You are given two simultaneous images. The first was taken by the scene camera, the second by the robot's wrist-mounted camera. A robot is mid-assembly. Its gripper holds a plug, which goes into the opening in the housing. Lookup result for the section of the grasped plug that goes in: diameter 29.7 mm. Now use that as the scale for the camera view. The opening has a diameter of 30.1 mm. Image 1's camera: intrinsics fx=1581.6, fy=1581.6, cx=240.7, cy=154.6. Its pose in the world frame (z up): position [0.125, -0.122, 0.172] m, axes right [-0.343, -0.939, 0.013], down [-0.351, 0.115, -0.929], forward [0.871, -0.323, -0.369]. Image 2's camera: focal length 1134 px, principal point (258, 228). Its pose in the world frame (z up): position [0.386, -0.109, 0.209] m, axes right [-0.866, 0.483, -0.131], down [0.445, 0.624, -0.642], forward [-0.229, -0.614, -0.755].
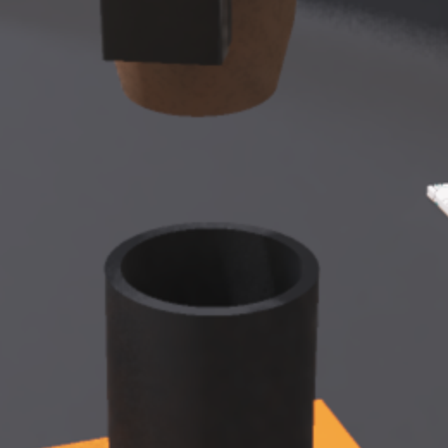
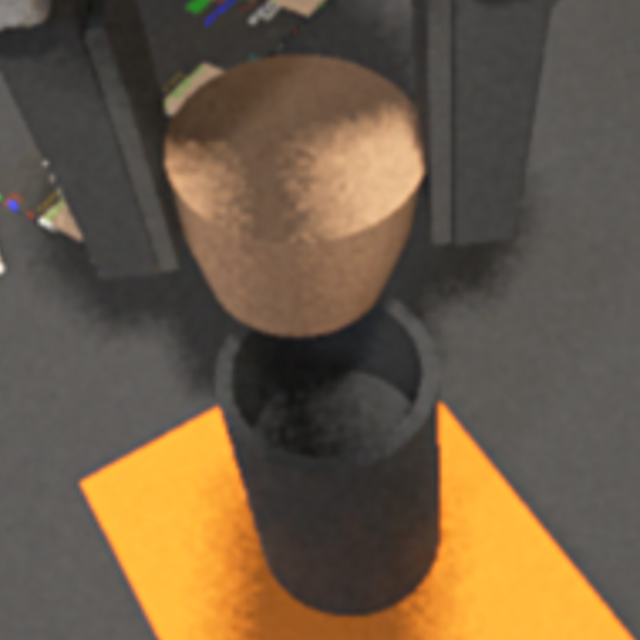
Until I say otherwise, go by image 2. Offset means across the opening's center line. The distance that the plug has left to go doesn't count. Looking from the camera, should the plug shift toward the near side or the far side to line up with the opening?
Far side

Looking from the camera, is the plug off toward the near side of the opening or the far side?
Near side

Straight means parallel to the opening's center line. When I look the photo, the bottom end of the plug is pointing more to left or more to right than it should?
left
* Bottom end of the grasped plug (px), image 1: (199, 83)
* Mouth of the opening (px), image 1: (212, 265)
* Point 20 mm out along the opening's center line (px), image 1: (212, 152)
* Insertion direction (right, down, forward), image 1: [-0.01, 0.93, 0.37]
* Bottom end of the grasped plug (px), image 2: (297, 261)
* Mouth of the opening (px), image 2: (325, 372)
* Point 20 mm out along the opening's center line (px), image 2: (313, 295)
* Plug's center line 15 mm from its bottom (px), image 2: (296, 186)
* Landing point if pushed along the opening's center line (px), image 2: (318, 385)
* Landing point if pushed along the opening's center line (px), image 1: (199, 261)

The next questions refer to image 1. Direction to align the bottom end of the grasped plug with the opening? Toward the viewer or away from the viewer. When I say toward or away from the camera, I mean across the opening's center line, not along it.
Toward

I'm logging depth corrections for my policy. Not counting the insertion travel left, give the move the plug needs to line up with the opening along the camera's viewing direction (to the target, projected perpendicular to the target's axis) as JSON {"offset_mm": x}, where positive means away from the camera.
{"offset_mm": -2}
